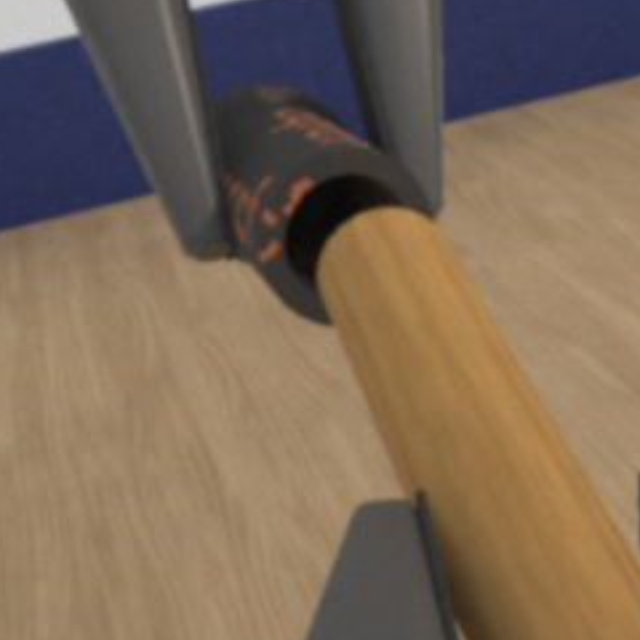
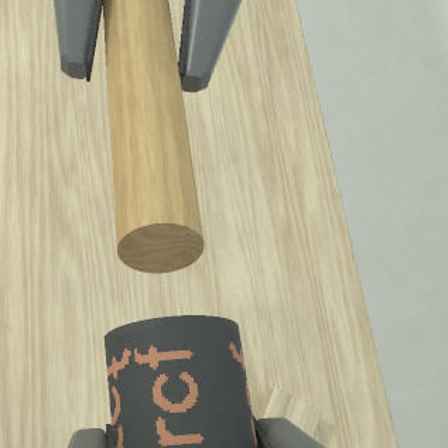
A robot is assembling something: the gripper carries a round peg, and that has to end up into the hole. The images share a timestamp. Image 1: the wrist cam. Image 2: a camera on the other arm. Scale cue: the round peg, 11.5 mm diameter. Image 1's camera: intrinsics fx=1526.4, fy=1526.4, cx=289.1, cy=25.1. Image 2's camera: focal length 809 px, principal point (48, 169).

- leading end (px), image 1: (383, 268)
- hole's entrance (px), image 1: (347, 238)
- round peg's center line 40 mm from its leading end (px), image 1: (544, 588)
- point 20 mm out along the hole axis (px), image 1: (414, 292)
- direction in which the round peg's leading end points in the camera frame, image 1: [-0.19, -0.35, 0.92]
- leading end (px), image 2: (160, 249)
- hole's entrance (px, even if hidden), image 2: (170, 333)
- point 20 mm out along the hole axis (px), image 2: (153, 190)
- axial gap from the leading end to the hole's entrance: 11.4 mm
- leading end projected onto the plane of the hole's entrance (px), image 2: (170, 333)
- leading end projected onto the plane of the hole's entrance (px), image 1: (347, 239)
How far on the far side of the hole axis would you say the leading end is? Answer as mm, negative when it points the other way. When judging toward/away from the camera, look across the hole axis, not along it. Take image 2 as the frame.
0.1
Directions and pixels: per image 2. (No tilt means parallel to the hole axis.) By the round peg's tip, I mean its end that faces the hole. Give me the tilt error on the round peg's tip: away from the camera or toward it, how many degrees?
Toward the camera, 15.6°
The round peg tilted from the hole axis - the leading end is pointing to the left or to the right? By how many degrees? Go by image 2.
left, 0.9°
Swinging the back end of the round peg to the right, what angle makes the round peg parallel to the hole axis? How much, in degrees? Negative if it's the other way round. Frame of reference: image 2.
-0.9
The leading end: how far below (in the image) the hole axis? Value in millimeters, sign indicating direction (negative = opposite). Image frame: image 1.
0.1
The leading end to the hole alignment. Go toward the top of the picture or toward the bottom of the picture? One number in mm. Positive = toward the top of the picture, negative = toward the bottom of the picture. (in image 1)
0.1
